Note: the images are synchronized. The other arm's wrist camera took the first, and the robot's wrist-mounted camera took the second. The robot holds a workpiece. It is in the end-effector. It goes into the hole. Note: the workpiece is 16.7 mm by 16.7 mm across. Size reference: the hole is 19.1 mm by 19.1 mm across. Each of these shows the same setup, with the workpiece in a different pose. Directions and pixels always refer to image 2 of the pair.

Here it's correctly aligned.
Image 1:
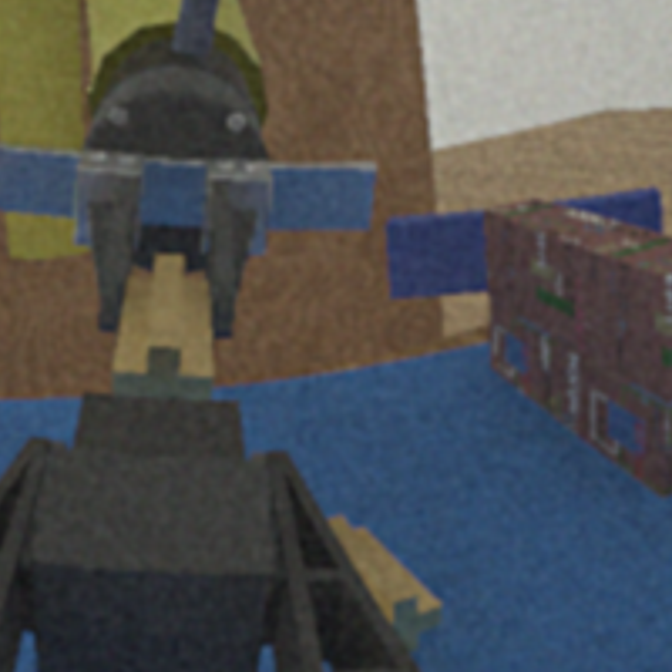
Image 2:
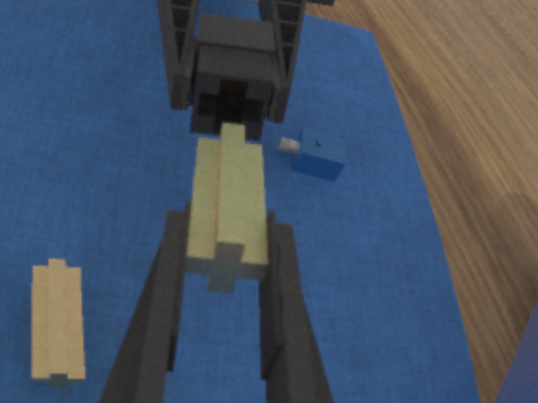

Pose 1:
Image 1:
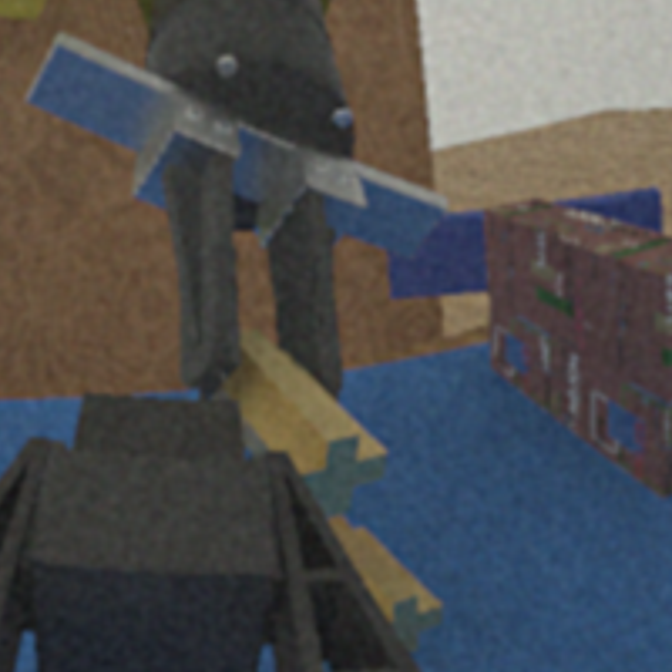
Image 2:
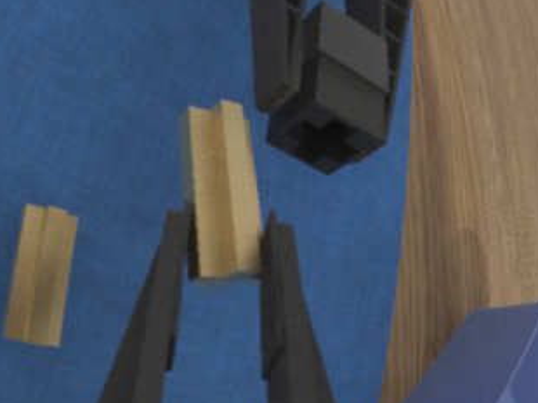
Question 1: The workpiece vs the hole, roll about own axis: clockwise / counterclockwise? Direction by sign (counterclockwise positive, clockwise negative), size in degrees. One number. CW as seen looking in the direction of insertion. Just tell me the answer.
-1

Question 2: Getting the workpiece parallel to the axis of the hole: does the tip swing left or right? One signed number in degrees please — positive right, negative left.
16

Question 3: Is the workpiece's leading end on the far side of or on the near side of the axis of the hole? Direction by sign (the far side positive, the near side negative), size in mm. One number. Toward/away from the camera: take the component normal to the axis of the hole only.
-7

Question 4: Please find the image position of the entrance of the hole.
(322, 142)

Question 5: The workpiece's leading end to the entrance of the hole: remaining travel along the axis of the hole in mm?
4 mm

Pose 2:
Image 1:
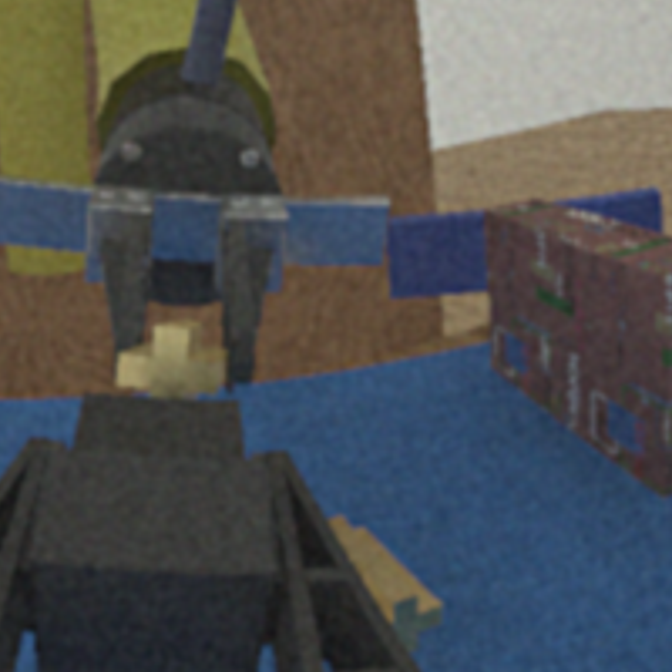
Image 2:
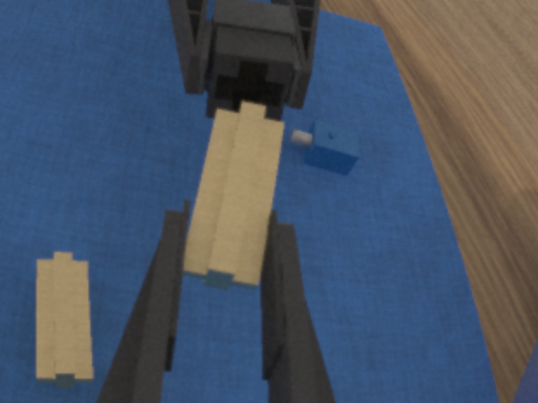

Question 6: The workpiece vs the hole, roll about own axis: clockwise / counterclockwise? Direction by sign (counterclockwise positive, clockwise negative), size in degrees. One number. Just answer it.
0

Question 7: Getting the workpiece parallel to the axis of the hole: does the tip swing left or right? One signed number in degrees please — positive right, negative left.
-11

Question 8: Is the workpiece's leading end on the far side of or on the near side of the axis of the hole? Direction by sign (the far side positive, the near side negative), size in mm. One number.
-3

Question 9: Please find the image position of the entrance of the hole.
(248, 91)

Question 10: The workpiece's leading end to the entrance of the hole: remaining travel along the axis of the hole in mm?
20 mm

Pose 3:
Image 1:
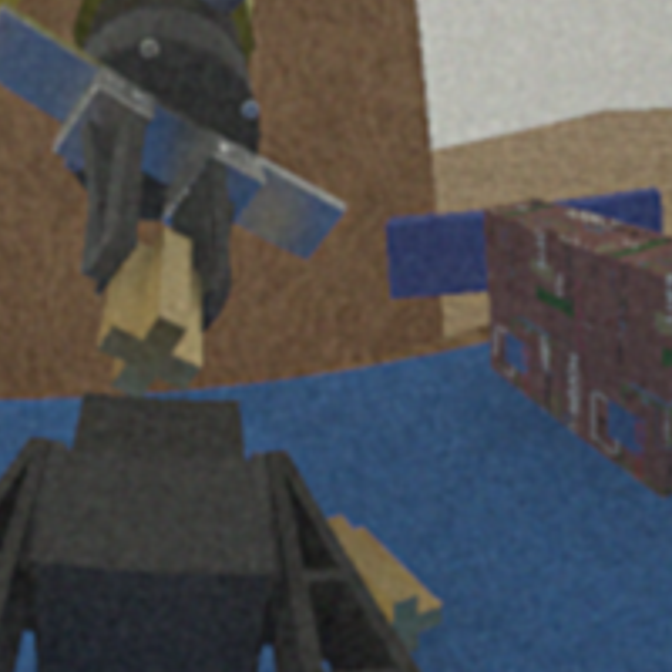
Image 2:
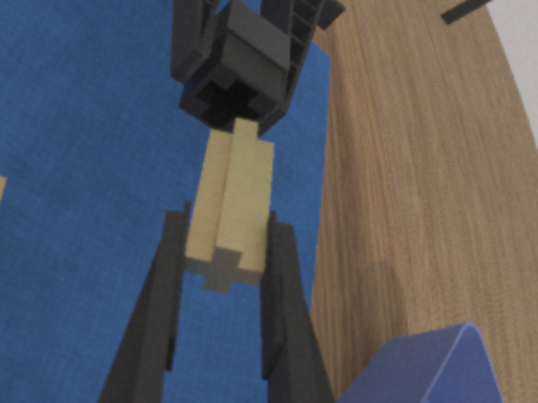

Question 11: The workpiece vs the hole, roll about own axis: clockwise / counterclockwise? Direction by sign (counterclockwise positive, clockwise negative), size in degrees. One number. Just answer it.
26

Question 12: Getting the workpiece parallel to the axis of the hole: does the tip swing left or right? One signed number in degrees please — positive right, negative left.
0

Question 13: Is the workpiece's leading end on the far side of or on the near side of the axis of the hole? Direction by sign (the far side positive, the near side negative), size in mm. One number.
-4

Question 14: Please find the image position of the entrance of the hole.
(228, 105)

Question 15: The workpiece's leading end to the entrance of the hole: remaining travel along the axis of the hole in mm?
20 mm

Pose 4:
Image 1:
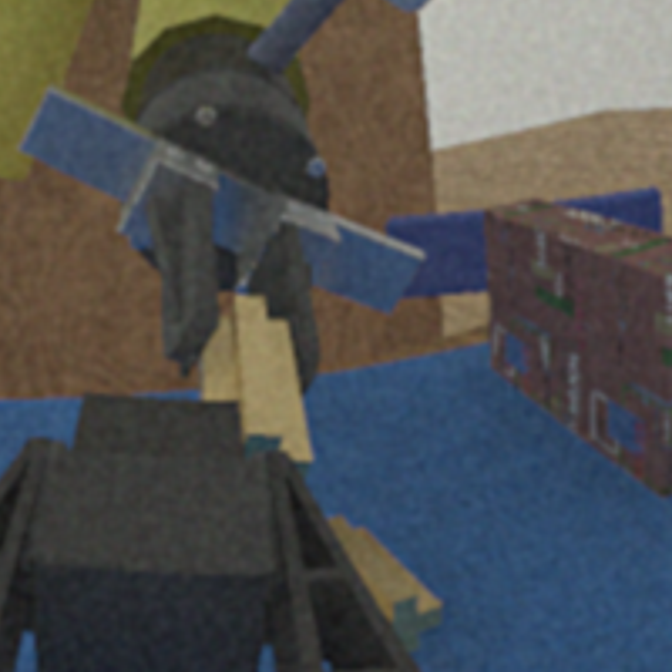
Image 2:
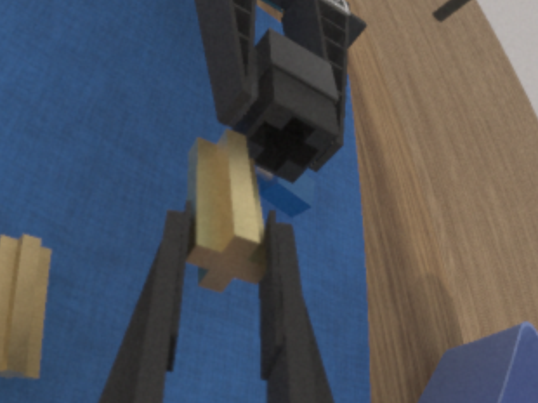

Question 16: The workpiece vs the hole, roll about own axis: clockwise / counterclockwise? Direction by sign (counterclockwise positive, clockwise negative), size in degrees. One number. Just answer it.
4

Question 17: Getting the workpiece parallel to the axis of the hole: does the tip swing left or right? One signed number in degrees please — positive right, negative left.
5

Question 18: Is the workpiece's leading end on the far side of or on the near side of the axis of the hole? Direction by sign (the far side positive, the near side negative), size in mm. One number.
-2

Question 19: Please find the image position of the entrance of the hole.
(284, 145)

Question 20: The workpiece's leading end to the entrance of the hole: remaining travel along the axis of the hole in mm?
7 mm

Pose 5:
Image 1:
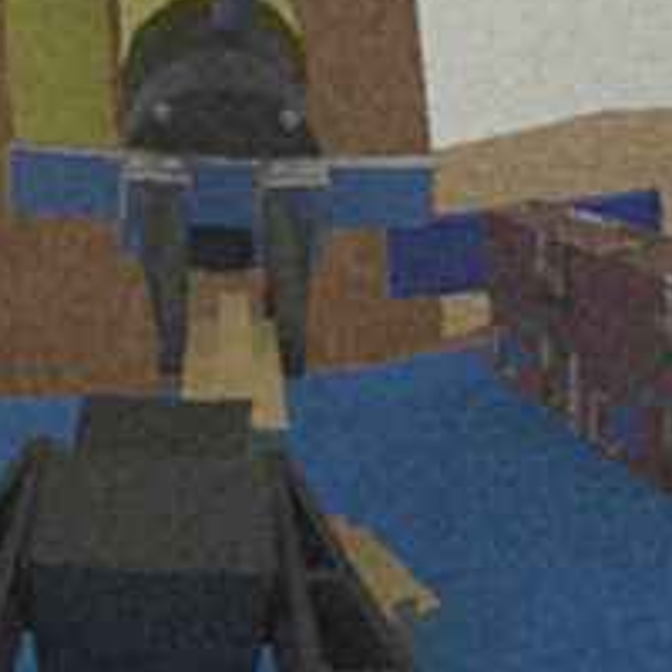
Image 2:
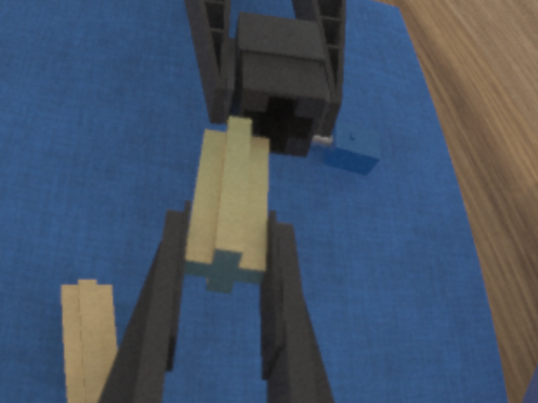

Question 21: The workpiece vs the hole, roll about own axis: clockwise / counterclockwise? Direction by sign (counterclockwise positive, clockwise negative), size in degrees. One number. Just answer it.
0

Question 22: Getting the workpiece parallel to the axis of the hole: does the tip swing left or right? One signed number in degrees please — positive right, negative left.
-3

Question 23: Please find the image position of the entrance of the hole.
(277, 125)

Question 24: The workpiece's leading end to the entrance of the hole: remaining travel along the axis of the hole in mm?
7 mm
